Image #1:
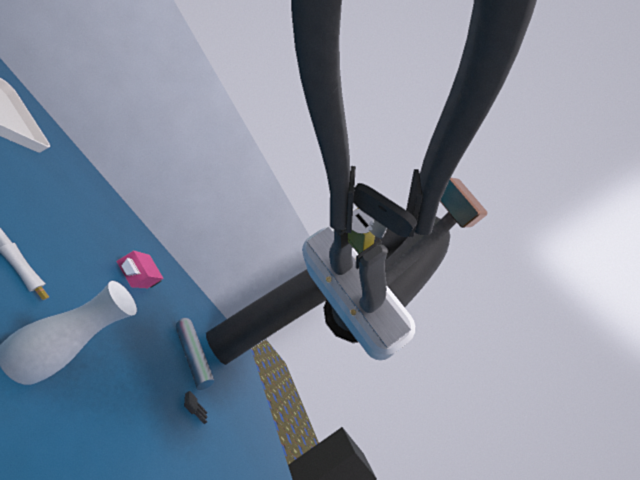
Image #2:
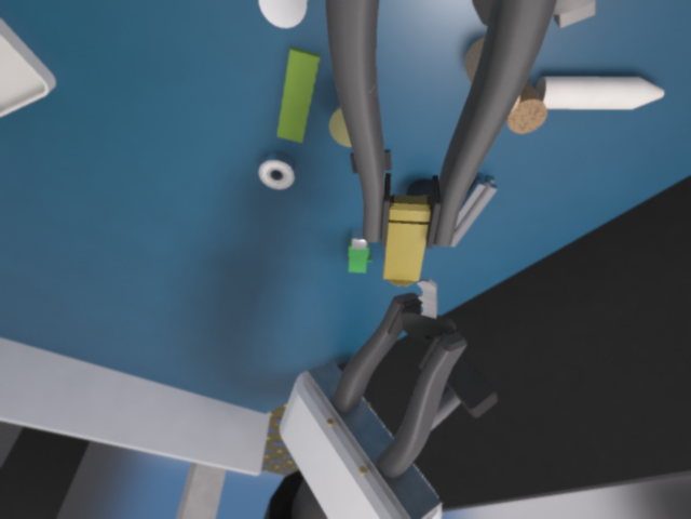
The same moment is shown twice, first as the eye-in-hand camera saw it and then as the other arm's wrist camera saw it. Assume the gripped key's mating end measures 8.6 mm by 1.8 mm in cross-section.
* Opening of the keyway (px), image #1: [362, 220]
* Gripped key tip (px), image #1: [374, 233]
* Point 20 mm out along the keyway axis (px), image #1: [363, 202]
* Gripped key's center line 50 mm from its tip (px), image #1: [384, 206]
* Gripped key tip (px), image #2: [426, 280]
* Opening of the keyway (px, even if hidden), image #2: [401, 272]
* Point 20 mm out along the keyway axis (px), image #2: [397, 302]
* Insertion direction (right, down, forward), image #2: [-0.01, -0.70, -0.72]
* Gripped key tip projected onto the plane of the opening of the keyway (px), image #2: [427, 273]
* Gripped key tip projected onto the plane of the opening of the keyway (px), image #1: [374, 236]

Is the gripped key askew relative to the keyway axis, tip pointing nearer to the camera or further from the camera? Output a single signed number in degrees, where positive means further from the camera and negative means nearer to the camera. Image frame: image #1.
+12

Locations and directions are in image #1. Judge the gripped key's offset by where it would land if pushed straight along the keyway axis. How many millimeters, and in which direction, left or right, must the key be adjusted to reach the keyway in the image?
7 mm, left

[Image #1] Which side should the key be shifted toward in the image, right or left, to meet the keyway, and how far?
Left, 7 mm

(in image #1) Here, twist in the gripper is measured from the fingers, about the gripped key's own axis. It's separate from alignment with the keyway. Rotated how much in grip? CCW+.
-31°

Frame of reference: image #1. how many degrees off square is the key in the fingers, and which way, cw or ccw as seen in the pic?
31° cw

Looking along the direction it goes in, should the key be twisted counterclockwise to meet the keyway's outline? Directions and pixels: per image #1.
No.

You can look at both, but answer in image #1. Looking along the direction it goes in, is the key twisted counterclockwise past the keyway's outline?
Yes.

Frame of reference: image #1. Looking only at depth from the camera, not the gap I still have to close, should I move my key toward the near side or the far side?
Toward the far side.
